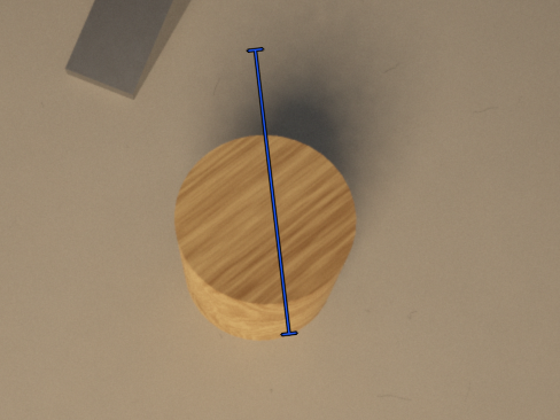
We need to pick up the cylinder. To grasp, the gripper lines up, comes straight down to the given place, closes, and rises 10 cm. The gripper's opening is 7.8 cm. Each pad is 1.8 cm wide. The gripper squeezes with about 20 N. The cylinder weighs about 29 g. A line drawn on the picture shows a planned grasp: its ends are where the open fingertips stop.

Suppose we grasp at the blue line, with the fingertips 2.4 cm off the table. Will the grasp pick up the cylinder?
Yes
